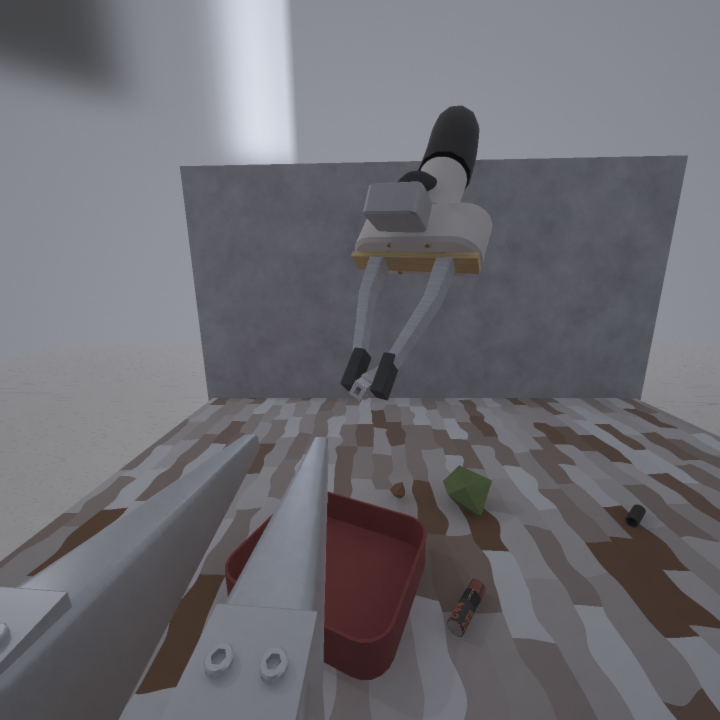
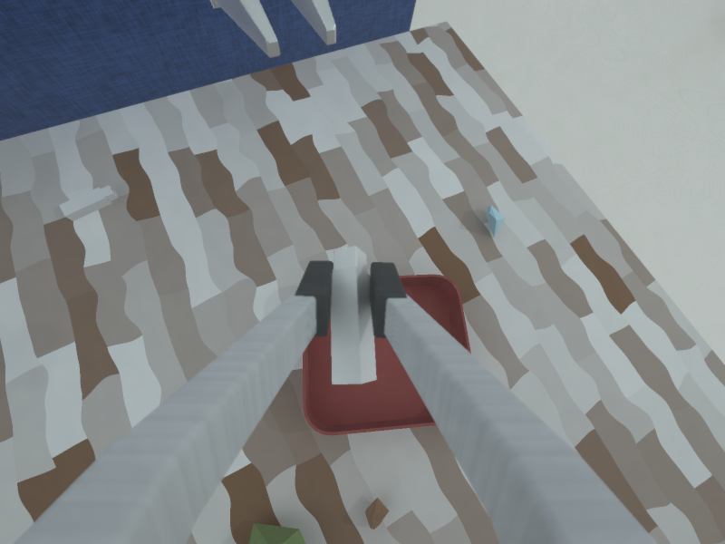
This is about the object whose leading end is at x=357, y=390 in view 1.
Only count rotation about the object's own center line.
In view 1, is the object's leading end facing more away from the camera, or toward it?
Toward

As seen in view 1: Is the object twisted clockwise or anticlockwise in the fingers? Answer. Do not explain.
Clockwise

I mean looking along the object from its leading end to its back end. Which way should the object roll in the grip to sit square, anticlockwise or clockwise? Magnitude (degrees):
24 degrees anticlockwise

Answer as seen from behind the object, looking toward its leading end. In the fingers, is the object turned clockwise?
No

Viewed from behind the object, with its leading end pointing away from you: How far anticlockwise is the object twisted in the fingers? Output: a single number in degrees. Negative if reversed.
24
